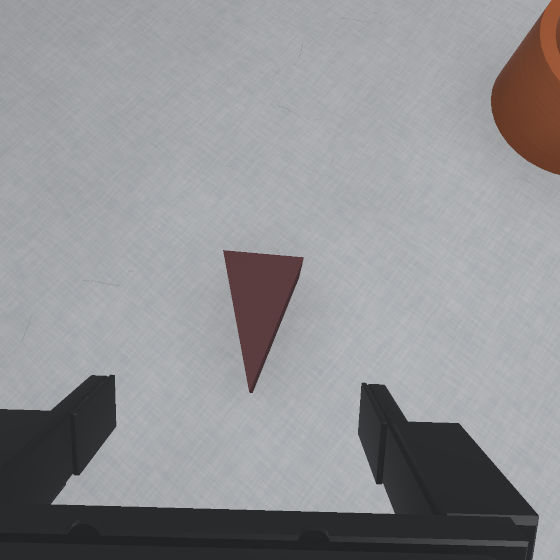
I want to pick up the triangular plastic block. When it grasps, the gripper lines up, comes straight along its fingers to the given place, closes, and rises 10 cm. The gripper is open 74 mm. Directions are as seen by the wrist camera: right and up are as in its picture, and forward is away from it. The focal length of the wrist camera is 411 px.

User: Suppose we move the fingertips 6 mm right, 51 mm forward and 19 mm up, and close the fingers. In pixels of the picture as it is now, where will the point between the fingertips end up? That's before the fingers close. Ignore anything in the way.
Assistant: (264, 325)

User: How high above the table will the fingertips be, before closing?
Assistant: 36 mm

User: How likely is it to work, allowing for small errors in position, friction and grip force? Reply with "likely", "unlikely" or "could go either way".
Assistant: could go either way

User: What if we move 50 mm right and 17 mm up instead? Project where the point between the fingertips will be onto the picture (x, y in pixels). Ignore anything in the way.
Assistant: (403, 350)

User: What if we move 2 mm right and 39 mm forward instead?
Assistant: (252, 374)

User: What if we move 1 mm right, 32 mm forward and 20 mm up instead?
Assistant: (248, 326)
